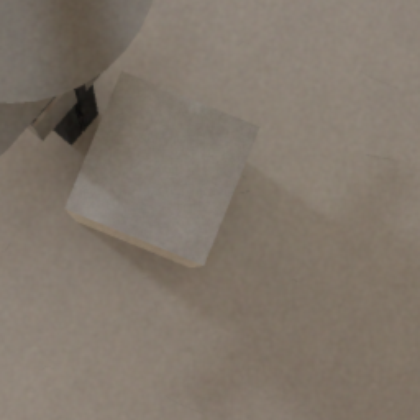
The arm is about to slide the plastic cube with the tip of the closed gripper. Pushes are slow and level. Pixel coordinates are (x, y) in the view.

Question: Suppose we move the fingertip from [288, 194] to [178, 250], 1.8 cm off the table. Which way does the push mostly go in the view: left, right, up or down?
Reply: left

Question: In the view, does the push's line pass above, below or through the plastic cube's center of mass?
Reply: Below it

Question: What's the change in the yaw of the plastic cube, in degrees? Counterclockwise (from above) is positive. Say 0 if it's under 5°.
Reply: -27
